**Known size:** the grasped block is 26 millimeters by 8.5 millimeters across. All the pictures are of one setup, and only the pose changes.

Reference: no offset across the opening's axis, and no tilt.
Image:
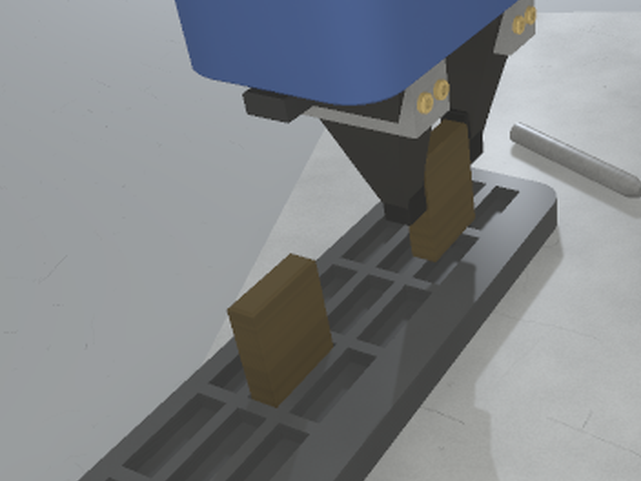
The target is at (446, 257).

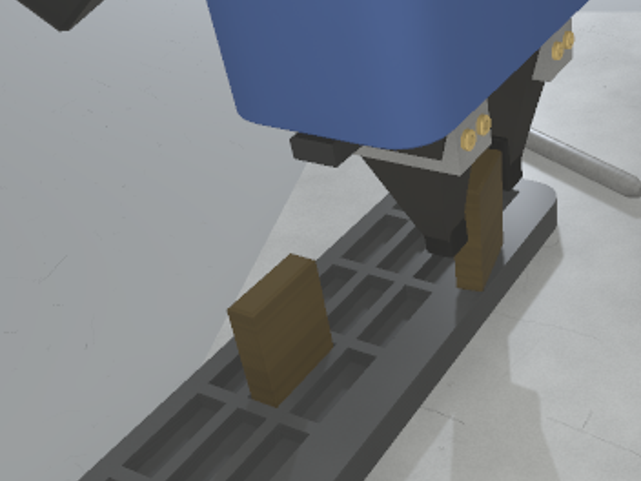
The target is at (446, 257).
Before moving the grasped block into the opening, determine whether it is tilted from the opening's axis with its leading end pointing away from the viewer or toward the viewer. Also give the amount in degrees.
0°
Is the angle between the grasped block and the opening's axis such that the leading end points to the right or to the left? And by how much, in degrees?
2° left
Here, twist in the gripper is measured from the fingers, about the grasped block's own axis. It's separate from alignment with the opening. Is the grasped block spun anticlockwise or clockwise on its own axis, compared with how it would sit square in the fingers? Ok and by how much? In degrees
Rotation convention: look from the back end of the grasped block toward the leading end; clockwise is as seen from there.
13° anticlockwise
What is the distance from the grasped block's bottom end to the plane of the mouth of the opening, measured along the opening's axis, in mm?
0

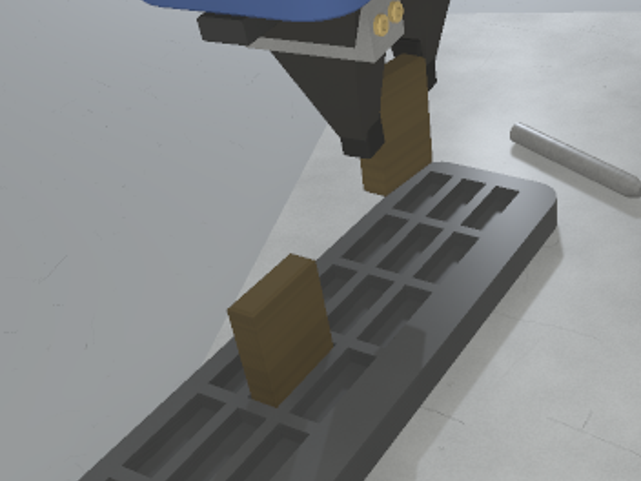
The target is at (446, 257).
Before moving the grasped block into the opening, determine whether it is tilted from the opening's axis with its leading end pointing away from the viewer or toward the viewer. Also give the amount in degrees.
3° toward
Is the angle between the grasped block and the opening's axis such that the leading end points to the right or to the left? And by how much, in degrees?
2° left
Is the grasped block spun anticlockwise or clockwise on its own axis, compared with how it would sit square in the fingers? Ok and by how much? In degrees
9° clockwise
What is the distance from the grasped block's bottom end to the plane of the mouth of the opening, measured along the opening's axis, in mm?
27

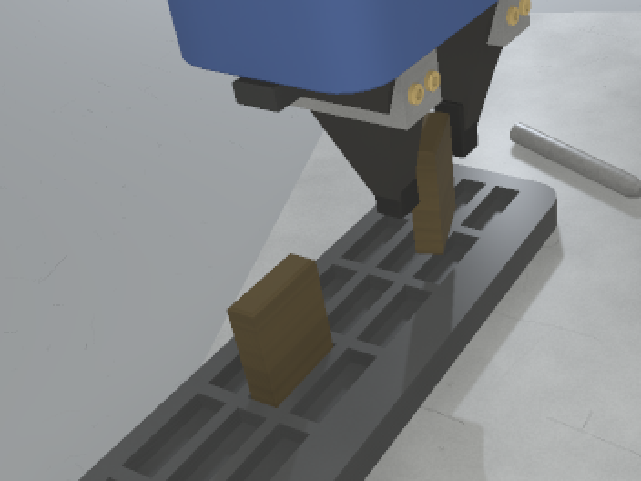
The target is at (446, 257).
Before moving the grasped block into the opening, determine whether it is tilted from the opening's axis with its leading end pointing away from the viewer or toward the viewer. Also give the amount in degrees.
0°
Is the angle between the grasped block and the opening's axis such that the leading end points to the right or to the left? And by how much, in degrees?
1° left
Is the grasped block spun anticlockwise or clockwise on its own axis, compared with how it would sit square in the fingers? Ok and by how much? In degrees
20° anticlockwise
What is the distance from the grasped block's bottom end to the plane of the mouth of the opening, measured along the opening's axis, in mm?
10

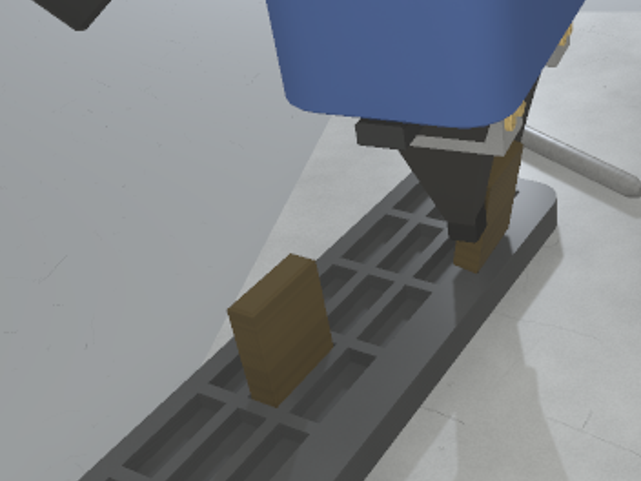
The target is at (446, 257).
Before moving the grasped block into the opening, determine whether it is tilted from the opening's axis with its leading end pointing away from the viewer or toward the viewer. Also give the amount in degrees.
7° away
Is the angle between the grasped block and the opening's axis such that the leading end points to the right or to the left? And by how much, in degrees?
10° left
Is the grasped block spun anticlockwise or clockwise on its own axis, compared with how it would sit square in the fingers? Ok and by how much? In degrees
6° clockwise
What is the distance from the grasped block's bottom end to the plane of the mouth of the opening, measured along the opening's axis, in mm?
1

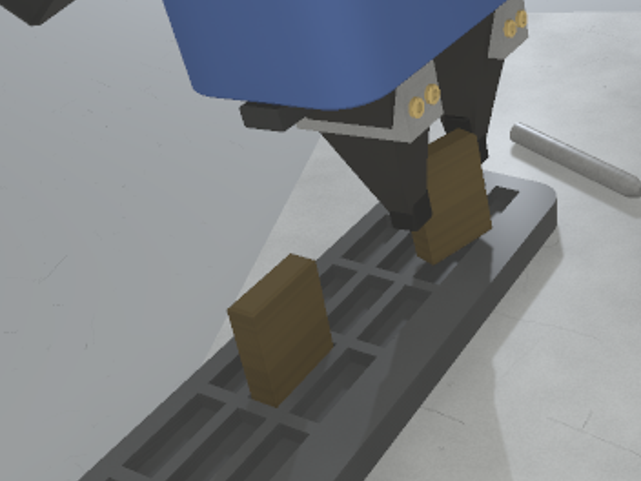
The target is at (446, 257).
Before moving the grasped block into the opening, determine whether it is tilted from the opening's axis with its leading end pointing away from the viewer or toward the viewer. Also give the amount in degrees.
2° toward
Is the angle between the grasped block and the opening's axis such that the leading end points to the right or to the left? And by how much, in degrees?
5° right
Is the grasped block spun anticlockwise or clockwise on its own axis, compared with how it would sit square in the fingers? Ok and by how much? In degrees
20° clockwise
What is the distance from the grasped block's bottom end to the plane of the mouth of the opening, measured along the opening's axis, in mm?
2

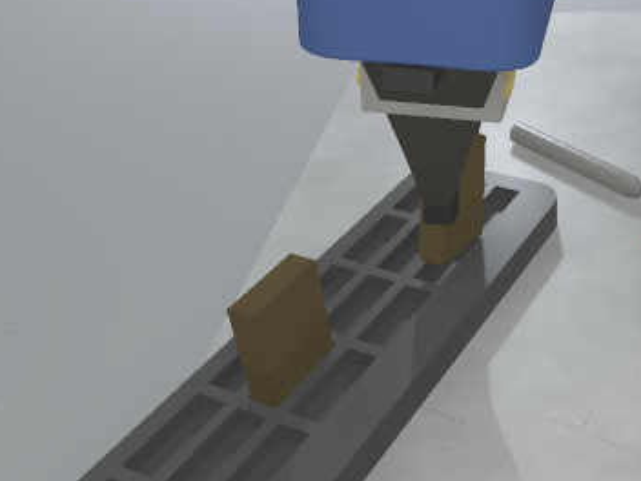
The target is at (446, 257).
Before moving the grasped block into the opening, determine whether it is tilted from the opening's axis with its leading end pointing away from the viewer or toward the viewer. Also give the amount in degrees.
6° toward
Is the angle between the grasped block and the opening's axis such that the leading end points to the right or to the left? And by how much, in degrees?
6° left
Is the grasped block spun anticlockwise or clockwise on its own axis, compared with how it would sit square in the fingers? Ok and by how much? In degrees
21° clockwise
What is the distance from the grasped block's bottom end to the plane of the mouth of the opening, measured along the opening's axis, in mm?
2
